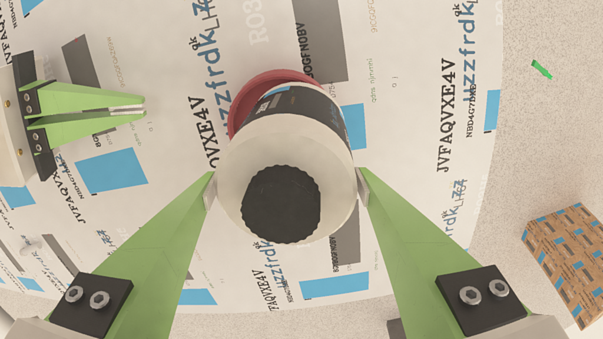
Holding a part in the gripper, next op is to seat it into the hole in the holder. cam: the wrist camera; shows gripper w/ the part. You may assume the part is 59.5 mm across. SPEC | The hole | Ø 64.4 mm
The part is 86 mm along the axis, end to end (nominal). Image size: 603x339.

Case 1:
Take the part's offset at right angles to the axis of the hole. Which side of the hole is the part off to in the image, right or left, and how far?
Right, 9.9 mm

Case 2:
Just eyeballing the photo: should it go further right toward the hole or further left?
It should go further left.

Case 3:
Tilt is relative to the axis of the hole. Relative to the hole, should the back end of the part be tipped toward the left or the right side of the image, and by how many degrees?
Toward the right side, 6 degrees

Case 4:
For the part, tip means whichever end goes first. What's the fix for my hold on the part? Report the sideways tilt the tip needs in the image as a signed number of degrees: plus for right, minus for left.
-6°

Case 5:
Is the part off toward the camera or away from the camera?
toward the camera
